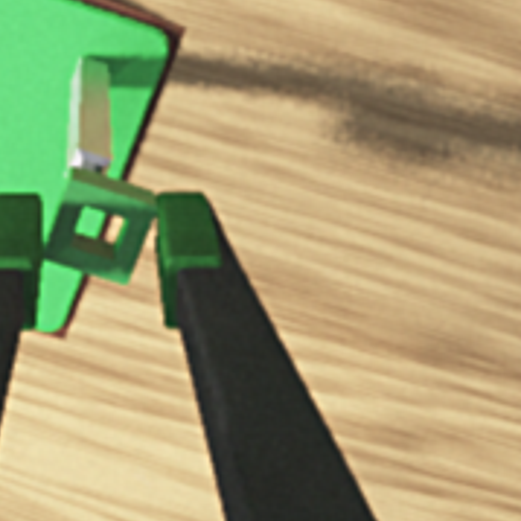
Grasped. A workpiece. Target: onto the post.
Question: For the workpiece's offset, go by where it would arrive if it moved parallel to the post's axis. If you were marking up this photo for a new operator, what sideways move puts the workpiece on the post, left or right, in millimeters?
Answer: Left, 1.7 mm
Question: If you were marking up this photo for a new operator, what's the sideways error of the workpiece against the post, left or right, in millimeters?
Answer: Right, 1.7 mm
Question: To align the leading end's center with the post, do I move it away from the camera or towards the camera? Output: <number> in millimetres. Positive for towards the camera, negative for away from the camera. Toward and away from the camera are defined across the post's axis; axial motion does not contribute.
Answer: 6.3
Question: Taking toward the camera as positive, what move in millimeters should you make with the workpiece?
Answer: 6.3 mm
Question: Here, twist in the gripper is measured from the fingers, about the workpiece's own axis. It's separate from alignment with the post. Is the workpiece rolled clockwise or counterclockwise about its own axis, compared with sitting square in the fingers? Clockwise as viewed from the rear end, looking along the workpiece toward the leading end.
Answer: Clockwise
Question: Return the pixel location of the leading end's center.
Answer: [99, 217]
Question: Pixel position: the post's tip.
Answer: [89, 173]
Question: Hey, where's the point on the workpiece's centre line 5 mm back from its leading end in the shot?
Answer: [99, 229]
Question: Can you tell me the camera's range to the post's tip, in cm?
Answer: 17.7 cm
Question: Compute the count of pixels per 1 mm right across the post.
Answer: 6.0
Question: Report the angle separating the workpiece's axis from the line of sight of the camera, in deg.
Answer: 23
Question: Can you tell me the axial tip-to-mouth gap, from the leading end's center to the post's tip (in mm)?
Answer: 3.8
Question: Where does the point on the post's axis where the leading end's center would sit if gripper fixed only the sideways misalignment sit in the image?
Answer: [89, 181]
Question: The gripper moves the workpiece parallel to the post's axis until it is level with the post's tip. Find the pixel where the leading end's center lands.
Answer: [99, 208]
